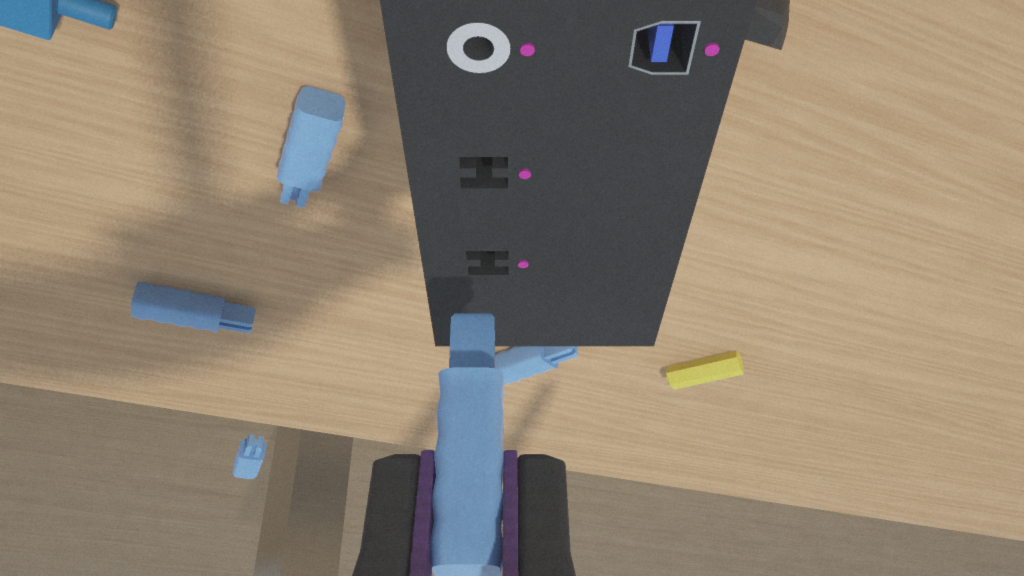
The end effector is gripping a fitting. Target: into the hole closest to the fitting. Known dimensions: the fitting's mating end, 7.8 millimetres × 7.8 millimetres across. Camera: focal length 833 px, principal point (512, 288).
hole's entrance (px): (487, 263)
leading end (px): (473, 322)
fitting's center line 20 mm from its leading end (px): (470, 424)
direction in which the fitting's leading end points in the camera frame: [0.00, -0.86, 0.52]
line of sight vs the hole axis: 55°
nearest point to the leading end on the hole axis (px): (486, 321)
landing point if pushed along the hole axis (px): (475, 264)
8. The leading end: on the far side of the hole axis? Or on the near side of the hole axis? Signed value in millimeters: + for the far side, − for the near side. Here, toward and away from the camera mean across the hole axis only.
1
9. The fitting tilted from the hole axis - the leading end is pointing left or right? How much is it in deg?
0°
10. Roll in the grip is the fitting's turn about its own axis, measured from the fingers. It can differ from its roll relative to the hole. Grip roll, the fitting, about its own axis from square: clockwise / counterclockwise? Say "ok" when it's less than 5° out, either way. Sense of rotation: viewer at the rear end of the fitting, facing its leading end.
ok
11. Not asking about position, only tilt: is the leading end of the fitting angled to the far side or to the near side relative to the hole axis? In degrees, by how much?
2° to the near side
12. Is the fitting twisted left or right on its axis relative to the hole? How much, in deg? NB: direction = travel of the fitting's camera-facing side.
0°
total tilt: 2°
